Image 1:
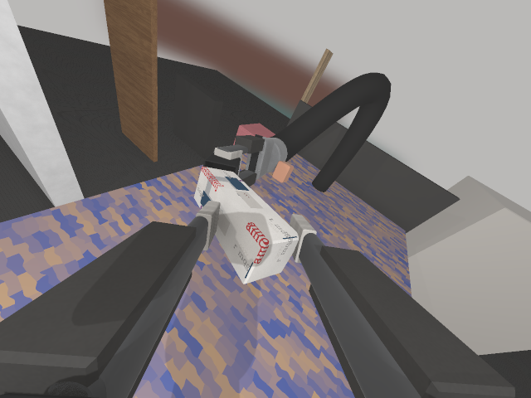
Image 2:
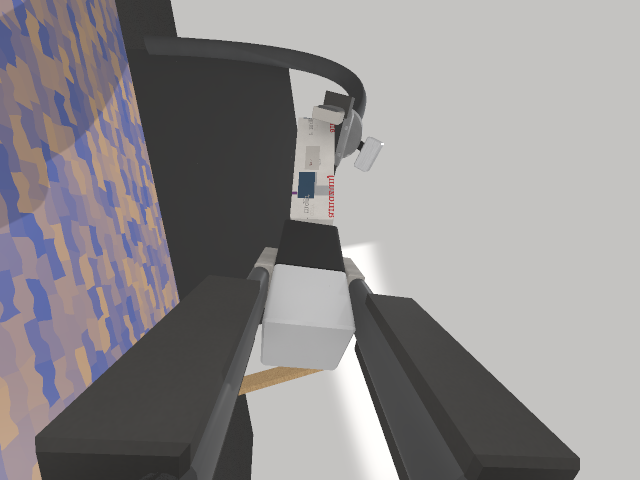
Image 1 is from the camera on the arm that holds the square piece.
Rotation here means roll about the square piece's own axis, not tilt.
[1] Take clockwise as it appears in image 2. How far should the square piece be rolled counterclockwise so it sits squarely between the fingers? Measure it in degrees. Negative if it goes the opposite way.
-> -13
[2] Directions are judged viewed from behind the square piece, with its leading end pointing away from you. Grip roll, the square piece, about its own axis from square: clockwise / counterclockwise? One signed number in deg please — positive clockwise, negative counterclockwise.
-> 13
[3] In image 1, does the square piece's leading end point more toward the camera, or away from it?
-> Away
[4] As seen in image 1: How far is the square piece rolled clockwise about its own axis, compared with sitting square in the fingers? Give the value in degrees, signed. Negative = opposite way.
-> 13
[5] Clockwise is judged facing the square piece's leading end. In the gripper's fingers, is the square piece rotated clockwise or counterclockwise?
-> Counterclockwise
